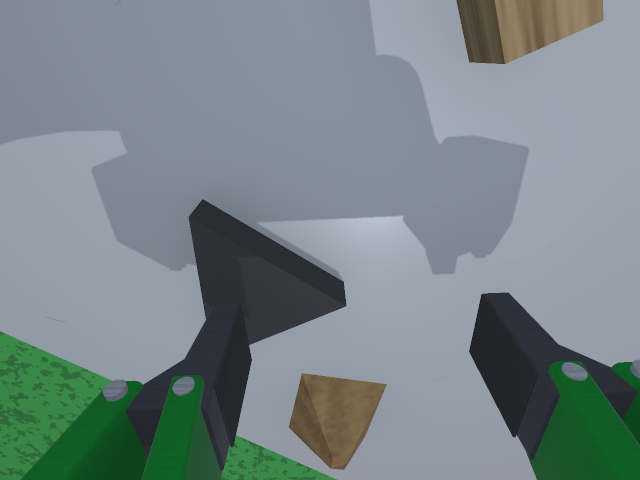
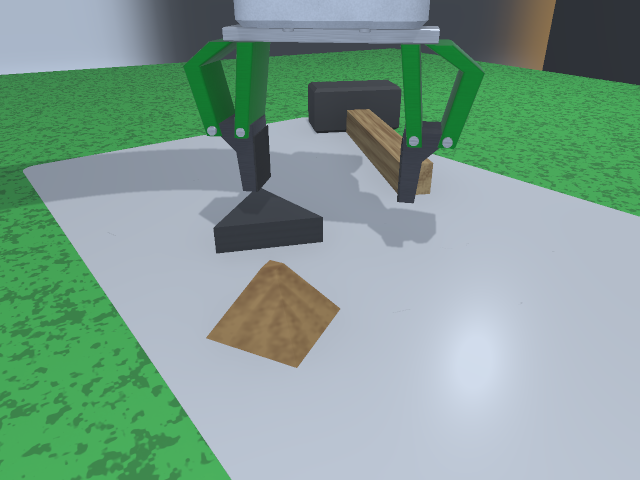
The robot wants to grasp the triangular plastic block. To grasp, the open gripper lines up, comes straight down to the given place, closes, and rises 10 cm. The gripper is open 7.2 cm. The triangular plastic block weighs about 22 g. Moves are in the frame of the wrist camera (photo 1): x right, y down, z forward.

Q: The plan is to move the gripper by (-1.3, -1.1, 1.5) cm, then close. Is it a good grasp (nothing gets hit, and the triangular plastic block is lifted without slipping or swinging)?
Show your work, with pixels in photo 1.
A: Open fingertips: (220, 292) and (420, 284)
Their height above the table: 1.2 cm
Way in: a finger hits the triangular plastic block at (222, 323).
Answer: No.

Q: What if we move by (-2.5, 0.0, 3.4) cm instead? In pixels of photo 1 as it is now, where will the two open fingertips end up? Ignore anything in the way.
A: (205, 310) and (378, 303)
